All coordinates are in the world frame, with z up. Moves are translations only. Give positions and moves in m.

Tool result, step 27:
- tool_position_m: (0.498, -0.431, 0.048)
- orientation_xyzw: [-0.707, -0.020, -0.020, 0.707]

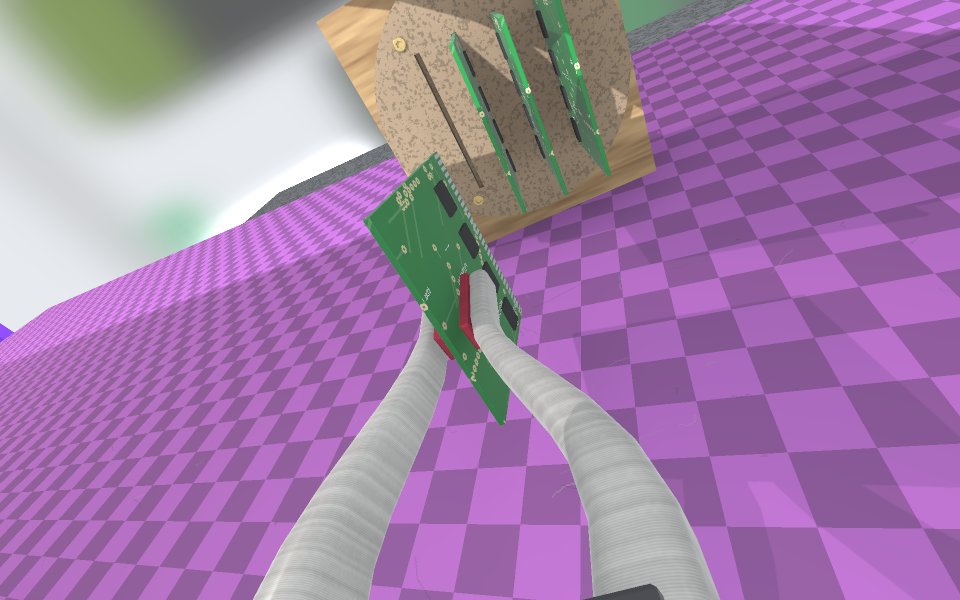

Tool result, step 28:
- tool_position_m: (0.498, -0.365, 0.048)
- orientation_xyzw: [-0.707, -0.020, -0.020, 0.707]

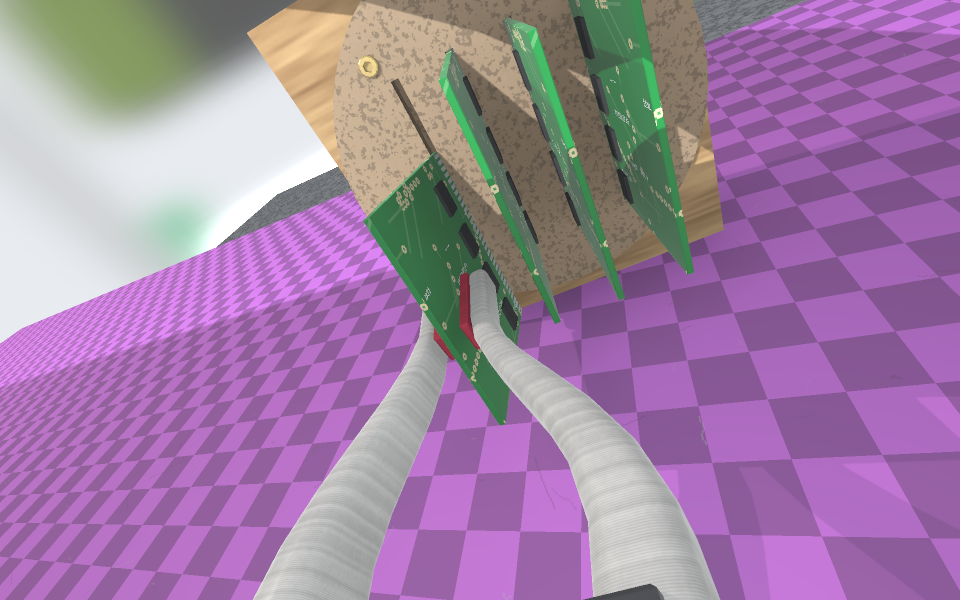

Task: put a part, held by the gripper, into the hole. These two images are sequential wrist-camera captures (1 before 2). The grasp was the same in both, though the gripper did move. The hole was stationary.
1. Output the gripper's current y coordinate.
-0.365 m
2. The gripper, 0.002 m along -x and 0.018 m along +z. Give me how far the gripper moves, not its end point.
(-0.002, 0.000, 0.018)
